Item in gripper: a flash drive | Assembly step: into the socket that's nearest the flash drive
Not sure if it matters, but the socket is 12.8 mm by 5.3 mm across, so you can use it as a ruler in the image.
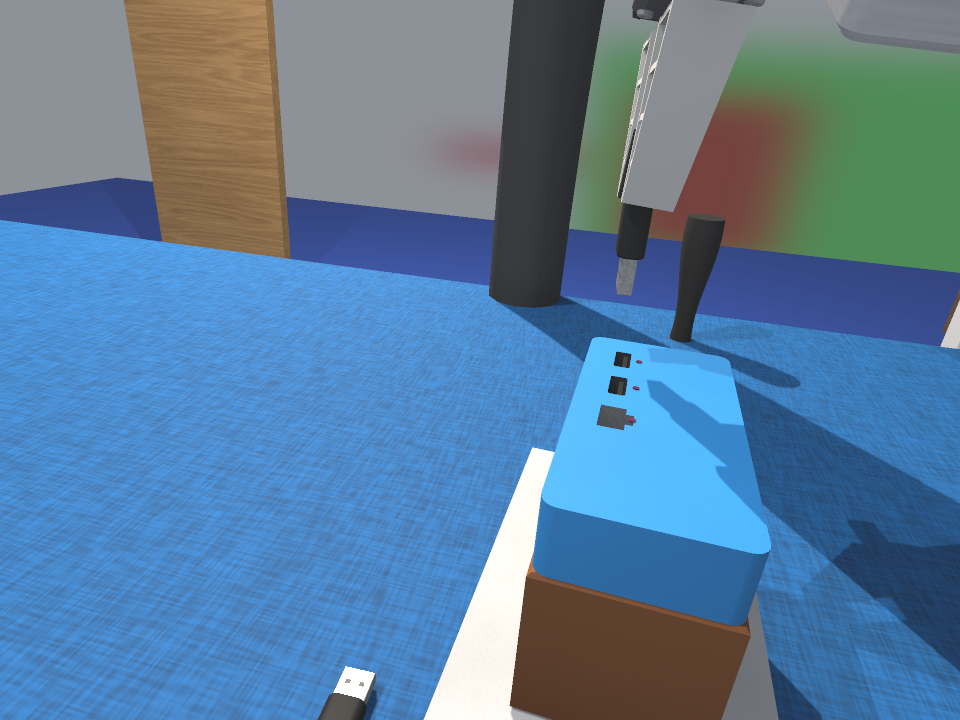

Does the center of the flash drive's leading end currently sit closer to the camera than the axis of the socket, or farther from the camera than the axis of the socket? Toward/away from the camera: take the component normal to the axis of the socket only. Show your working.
Lower end at (623, 290), socket at (622, 359)
Gap along the axis ≈ 23.1 mm
Pushed straight in, it lands at (612, 354)
Its miss has a component of 3.7 px farther from the camera
Scale that way ≈ 1.13 px/mm
Offset = 3.7 / 1.13 = 3.3 mm
=> Farther

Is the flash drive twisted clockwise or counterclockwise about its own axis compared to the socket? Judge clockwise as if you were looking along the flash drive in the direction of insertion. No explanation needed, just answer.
Counterclockwise
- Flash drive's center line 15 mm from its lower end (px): (630, 245)
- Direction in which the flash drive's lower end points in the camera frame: [-0.06, 0.91, 0.42]
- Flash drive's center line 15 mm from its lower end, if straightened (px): (630, 245)
